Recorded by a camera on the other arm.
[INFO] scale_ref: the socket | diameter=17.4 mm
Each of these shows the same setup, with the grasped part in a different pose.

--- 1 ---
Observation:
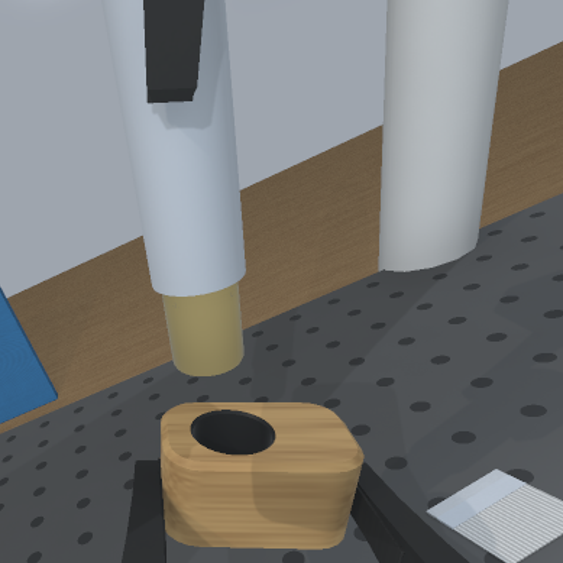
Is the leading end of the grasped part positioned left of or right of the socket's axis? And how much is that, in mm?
left, 7 mm
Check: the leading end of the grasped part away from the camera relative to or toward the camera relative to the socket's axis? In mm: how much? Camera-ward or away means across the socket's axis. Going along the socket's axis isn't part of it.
away, 12 mm
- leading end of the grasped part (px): [208, 358]
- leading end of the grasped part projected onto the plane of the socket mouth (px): [205, 401]

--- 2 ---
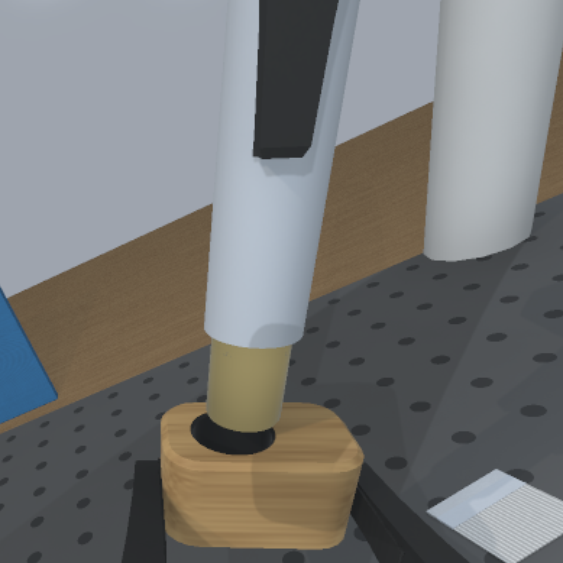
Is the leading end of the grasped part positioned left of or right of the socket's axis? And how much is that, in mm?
right, 2 mm
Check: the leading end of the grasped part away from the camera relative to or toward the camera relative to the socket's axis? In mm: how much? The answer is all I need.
away, 5 mm
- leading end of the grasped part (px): [242, 413]
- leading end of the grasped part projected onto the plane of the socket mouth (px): [241, 420]

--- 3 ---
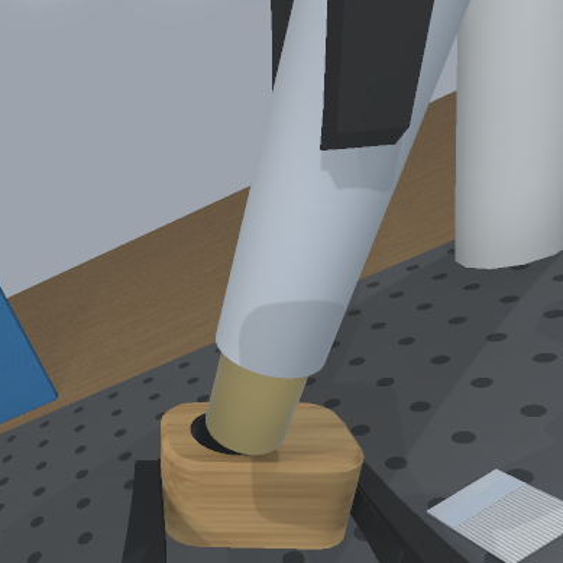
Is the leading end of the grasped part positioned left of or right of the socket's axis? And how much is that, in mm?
right, 2 mm
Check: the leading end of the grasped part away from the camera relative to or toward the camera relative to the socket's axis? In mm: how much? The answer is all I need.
toward, 5 mm
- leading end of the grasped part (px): [243, 428]
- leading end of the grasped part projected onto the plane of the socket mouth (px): [242, 445]

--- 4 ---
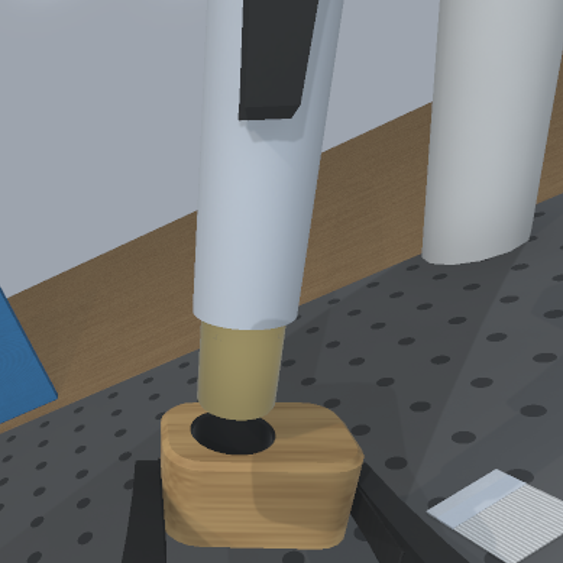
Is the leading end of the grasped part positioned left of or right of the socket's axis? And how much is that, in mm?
0 mm
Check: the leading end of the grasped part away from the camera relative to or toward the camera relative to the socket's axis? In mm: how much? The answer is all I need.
0 mm
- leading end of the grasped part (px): [235, 401]
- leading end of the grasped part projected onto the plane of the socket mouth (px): [232, 430]

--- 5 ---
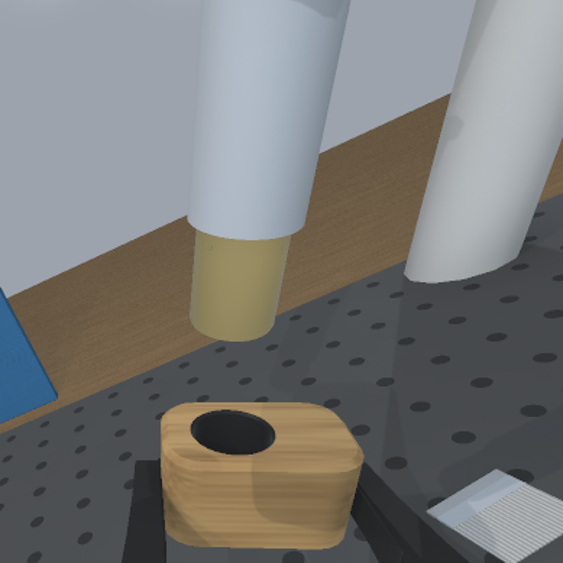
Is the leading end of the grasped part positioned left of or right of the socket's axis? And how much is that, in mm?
left, 2 mm
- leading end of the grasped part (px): [230, 320]
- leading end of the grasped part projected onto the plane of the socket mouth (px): [221, 430]

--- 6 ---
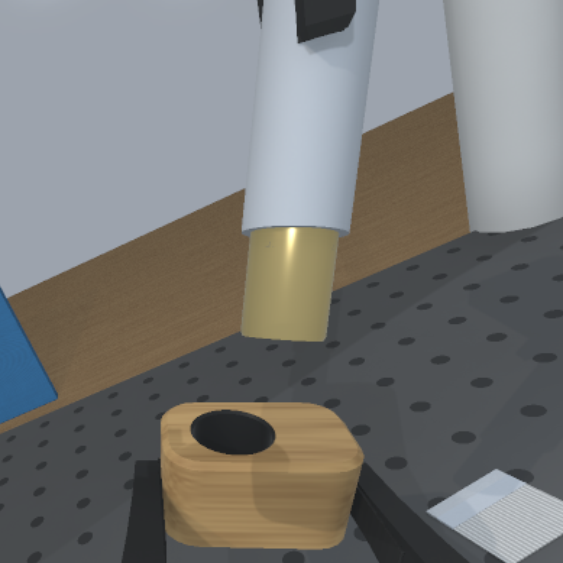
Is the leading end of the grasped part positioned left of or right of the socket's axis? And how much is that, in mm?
right, 8 mm
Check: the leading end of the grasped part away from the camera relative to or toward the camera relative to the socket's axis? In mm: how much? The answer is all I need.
away, 3 mm
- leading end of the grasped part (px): [281, 338]
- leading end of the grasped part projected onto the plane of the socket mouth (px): [269, 428]

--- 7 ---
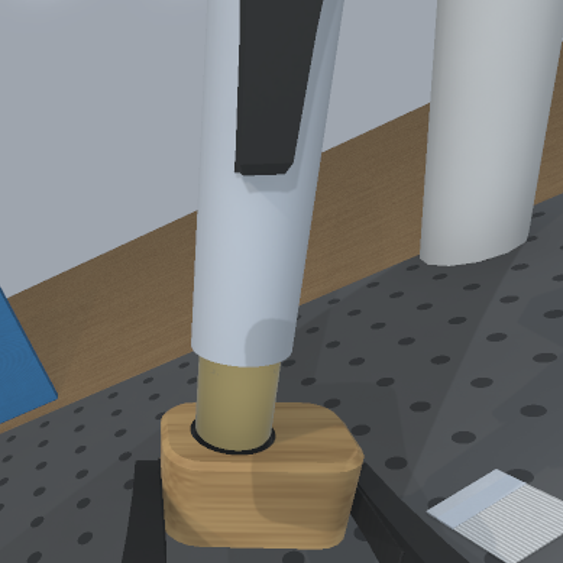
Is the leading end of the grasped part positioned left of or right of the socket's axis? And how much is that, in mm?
0 mm
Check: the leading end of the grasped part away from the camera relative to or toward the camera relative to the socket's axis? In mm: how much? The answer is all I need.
0 mm
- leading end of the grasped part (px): [232, 430]
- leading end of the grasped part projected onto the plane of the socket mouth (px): [232, 430]

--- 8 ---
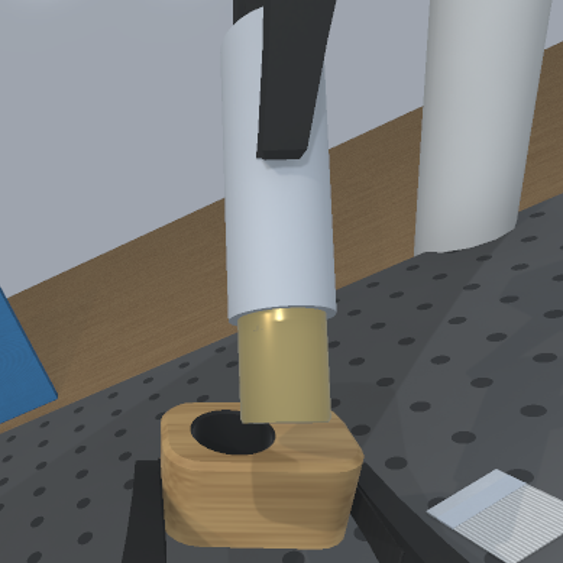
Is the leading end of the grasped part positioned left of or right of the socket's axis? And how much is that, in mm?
right, 10 mm
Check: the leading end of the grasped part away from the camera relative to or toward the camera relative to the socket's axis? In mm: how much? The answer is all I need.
toward, 10 mm
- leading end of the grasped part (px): [284, 422]
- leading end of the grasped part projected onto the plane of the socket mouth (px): [278, 463]
